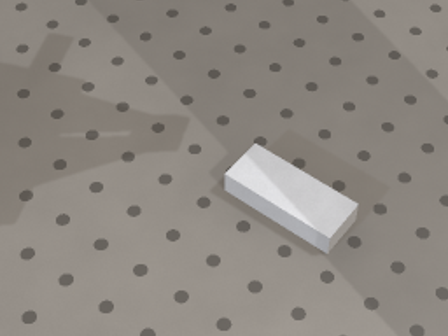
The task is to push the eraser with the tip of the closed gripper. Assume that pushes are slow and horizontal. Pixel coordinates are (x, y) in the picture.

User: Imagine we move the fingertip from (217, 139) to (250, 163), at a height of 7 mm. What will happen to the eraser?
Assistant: It slides along with almost no turn.

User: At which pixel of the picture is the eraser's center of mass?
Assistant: (290, 197)

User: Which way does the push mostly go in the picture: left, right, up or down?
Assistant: right
